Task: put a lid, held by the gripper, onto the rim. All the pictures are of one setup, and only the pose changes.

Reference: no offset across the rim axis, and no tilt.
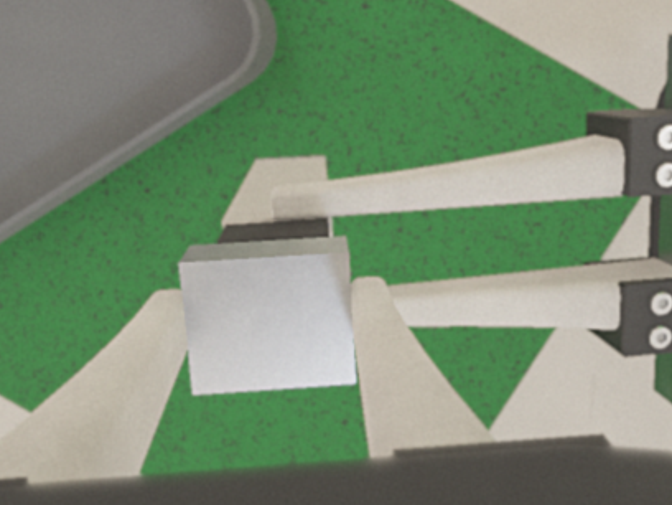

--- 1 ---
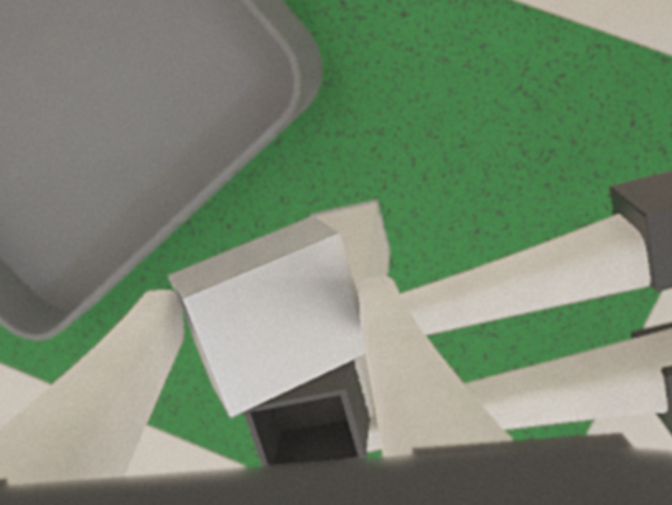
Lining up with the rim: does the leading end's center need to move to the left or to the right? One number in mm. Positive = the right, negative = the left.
15

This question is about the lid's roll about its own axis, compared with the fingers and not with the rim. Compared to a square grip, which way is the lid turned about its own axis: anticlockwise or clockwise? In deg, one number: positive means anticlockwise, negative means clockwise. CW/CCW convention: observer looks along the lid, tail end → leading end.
14

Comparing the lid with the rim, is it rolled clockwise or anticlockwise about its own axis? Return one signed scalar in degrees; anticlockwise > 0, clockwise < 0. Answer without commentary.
2

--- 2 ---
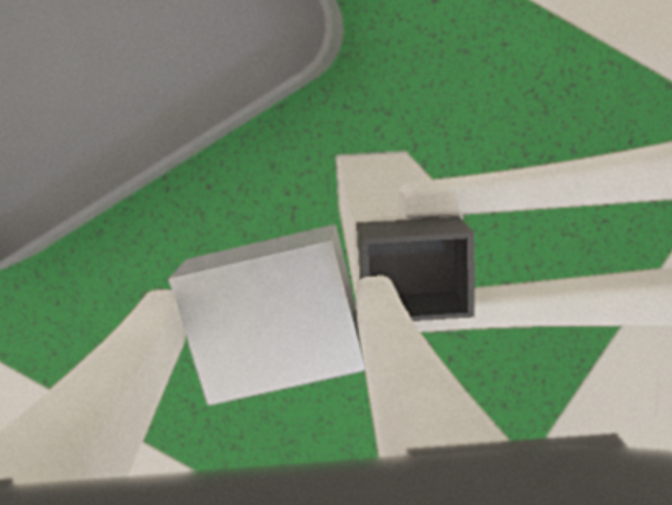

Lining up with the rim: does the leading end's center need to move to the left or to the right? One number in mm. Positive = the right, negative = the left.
27

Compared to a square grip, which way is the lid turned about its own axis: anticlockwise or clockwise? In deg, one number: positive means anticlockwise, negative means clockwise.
11

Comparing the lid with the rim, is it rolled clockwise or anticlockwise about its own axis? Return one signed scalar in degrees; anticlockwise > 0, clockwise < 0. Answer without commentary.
11

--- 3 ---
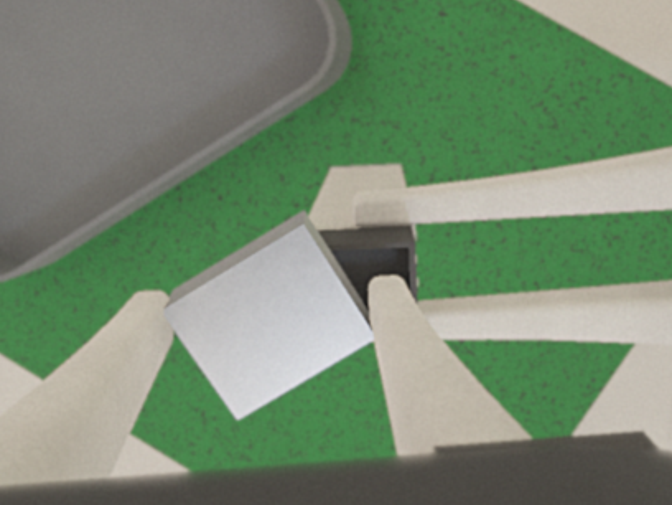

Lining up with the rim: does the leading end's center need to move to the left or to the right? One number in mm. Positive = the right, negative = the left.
15

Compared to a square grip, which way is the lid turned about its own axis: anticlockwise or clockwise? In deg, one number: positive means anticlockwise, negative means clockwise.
28

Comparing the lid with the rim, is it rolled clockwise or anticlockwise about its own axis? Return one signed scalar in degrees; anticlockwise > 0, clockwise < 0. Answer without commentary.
28

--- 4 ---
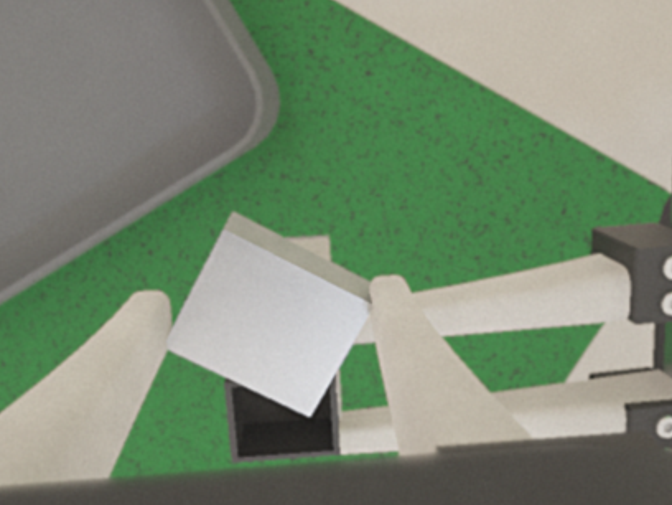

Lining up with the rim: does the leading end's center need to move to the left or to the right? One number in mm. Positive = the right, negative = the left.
4

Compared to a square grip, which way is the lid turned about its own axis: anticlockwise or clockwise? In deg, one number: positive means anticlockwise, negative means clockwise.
-32

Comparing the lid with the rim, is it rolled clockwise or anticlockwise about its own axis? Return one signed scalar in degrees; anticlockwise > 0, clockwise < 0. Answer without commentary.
-32

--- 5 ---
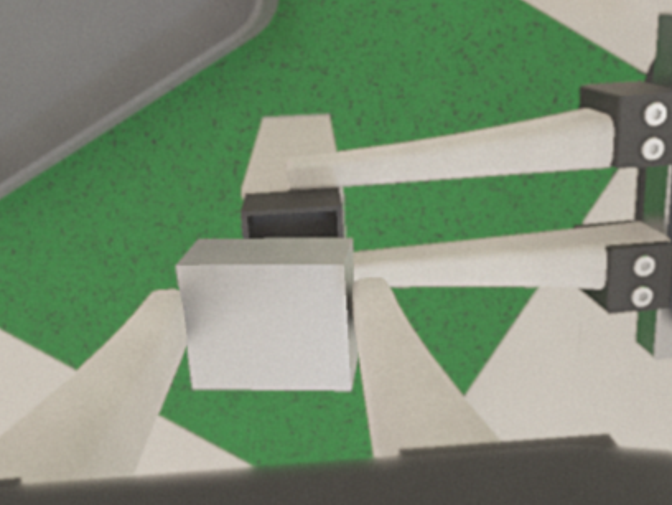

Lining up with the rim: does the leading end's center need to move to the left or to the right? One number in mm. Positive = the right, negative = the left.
2

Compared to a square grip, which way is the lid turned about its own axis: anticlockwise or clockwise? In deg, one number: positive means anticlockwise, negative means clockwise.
0

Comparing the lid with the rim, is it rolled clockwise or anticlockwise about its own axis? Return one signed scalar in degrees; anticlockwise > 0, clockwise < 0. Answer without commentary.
0

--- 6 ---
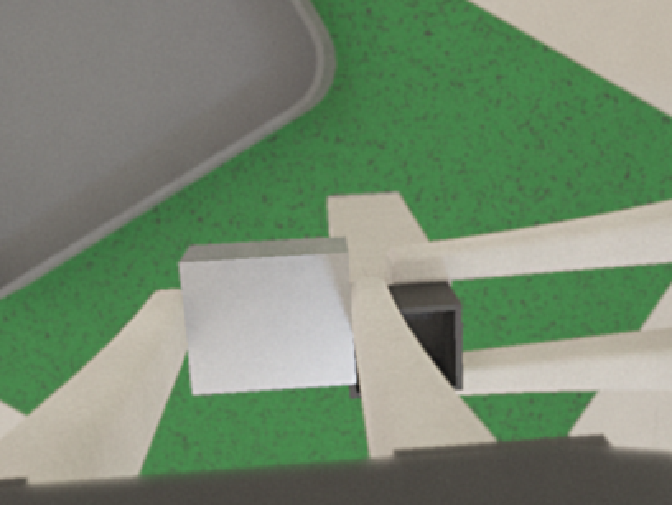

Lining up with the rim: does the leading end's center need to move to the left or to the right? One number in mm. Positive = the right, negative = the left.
23

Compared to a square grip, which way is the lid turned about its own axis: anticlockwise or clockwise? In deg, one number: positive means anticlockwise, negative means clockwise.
0

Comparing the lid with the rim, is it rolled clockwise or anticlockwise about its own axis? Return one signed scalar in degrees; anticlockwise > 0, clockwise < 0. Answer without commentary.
0

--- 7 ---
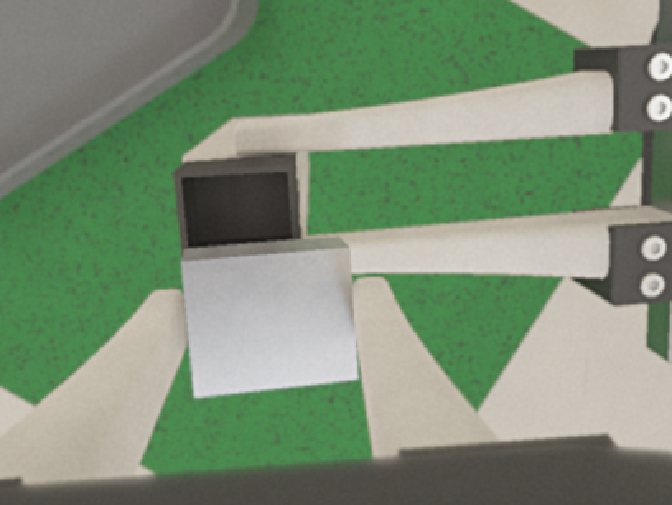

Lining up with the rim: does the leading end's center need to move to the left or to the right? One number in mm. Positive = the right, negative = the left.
-5

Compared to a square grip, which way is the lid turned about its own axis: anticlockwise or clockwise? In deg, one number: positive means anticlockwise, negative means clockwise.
0

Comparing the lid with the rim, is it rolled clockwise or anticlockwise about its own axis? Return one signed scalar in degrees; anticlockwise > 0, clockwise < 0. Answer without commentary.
0
